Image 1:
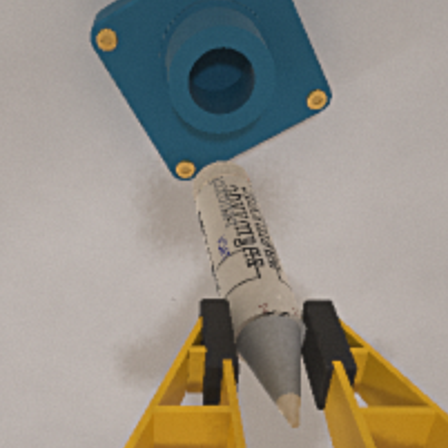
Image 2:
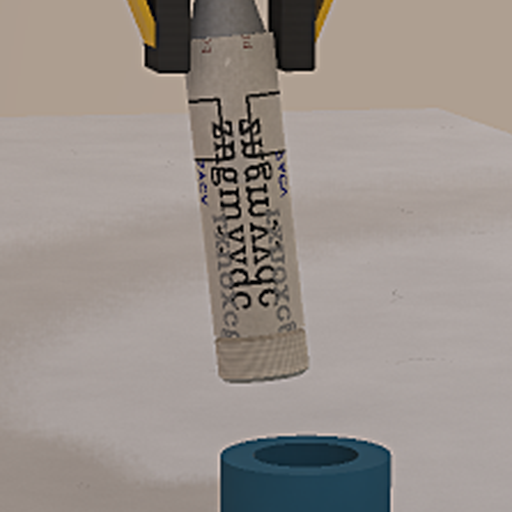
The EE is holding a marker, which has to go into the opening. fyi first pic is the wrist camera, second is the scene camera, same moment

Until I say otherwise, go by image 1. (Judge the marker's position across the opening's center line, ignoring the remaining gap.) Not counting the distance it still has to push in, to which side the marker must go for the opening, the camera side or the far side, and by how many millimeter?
To the camera side, 26.9 mm.
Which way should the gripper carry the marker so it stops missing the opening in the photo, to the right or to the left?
It should carry it to the right.
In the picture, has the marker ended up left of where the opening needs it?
Yes
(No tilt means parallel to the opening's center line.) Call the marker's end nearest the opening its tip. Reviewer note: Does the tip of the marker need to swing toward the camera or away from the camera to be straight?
The tip needs to swing 7° away from the camera.
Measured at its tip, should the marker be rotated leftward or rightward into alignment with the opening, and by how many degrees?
Rightward, 3°
